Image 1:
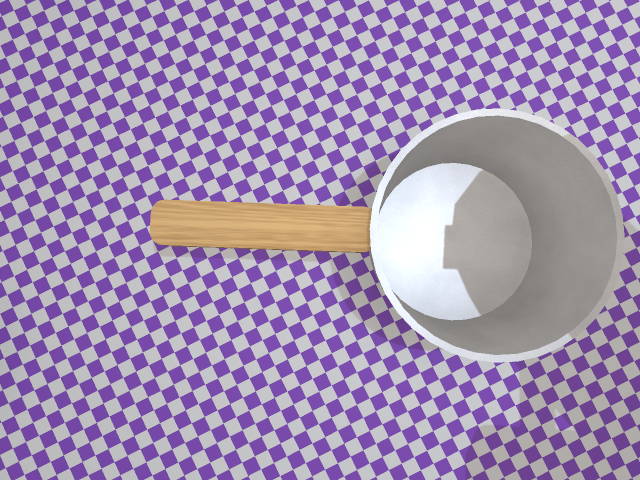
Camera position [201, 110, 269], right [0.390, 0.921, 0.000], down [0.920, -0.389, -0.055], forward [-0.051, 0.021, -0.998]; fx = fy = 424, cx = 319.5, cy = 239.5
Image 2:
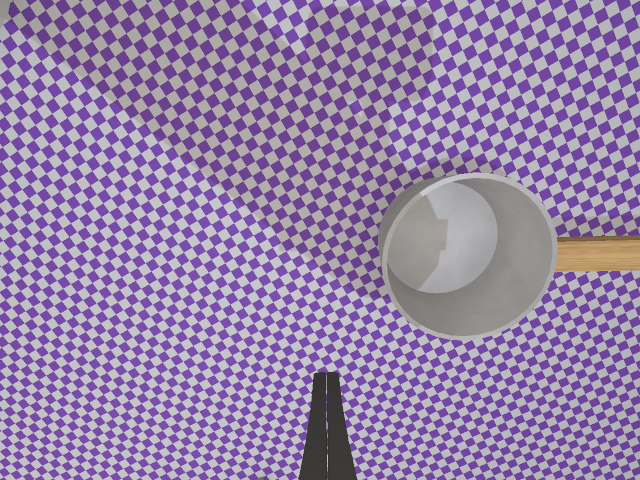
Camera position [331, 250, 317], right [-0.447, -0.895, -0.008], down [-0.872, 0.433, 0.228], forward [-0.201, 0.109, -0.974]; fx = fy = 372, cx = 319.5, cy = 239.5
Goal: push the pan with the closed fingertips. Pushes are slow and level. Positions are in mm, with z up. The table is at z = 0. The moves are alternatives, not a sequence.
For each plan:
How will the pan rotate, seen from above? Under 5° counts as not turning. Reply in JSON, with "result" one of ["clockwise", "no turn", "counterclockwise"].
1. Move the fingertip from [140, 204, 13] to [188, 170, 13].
{"result": "counterclockwise"}
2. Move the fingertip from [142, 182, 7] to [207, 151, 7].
{"result": "counterclockwise"}
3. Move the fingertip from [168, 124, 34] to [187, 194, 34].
{"result": "clockwise"}
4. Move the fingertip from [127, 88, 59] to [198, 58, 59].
{"result": "counterclockwise"}
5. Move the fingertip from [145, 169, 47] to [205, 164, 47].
{"result": "counterclockwise"}
